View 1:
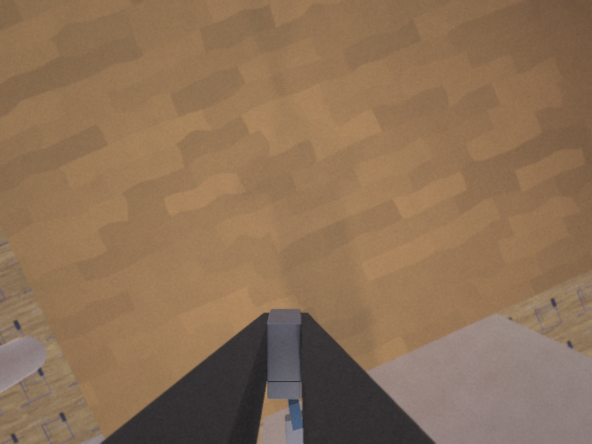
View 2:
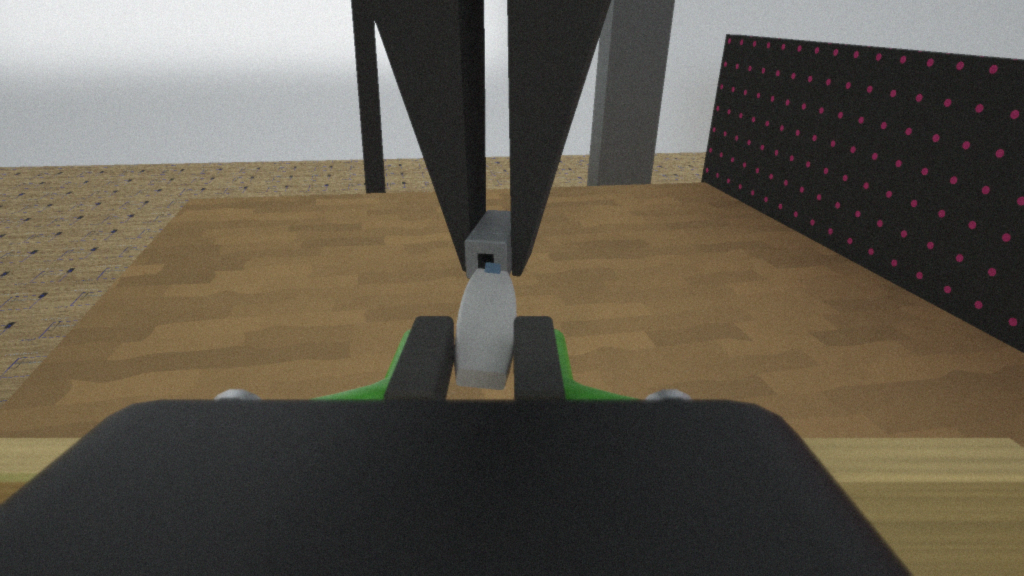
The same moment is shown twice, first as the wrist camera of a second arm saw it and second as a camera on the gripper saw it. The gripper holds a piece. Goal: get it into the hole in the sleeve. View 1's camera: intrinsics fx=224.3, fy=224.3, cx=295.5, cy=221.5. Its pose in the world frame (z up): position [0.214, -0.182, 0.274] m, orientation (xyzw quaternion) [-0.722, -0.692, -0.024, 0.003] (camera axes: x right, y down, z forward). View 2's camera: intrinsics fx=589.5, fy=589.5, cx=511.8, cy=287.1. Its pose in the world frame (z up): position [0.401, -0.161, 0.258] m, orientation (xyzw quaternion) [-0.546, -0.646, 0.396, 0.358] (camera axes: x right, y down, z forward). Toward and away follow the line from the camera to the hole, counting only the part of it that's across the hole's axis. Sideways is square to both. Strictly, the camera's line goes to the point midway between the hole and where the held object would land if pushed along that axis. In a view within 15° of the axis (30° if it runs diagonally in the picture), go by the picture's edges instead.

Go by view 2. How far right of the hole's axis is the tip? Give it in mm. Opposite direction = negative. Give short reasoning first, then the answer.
Tip at (492,269), hole at (485,261)
Gap along the axis ≈ 4.7 mm
Pushed straight in, it lands at (496,262)
Its miss has a component of 10.0 px right
Scale that way ≈ 4.1 px/mm
Offset = 10.0 / 4.1 = 2.4 mm
Answer: +2.4
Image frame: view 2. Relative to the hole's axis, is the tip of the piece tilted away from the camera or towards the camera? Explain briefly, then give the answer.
If it were straight, the piece would be seen about 27° from end-on
It's seen about 17° from end-on
Its back end leans 27 - 17 = 10° towards the camera, so its tip points away from the camera
Answer: away
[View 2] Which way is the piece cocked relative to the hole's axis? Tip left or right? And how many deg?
left, 6°
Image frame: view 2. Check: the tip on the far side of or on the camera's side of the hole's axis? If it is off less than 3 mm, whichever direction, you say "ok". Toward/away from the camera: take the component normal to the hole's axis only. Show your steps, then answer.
View 2: tip at (492,269), hole at (485,261)
View 1: tip at (293,400), hole at (284,386)
Let g be the gap along the axis, d the offset away from view 2's camera, and s the offset to the right in view 2
s ≈ 2.4 mm
In view 2 it looks 0.9 mm out along the axis: 0.45 g + 0.89 d - 0.02 s = 0.9
In view 1 it looks 3.8 mm out along the axis: 0.78 g - 0.56 d - 0.27 s = 3.8
Solving: g = 4.7 mm, d = -1.3 mm
Answer: ok
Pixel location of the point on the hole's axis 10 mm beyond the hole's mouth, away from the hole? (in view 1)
(285,416)
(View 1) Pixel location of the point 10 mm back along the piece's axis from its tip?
(299,432)
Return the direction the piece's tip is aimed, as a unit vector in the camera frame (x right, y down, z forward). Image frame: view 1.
[-0.19, -0.98, 0.08]
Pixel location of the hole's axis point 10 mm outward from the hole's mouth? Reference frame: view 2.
(475,278)
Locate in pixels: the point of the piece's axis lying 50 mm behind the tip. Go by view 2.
(482,365)
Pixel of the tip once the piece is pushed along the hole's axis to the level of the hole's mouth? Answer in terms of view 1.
(293,386)
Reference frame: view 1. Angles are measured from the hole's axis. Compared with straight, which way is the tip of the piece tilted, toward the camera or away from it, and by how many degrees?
Away from the camera, 7°
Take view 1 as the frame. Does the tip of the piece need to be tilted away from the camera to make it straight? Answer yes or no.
no
